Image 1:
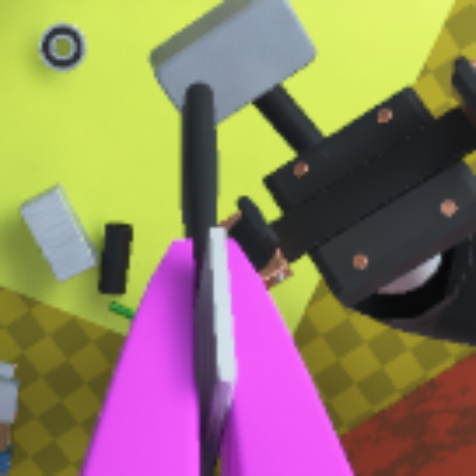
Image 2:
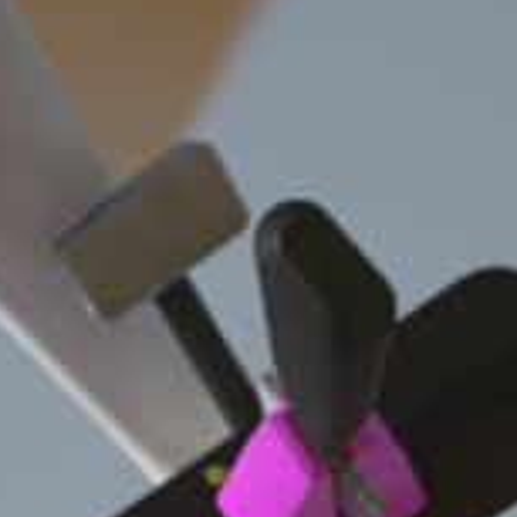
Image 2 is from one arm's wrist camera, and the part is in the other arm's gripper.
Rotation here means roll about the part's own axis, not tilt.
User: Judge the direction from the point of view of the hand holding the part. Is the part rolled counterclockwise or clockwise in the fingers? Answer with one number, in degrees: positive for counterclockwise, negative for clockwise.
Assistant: -6.9
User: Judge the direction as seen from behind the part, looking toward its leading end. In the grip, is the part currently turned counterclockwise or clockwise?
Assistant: clockwise
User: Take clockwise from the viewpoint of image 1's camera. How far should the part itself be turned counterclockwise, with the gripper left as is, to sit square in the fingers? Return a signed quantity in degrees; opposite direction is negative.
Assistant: 6.9
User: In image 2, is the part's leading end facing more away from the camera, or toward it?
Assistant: toward
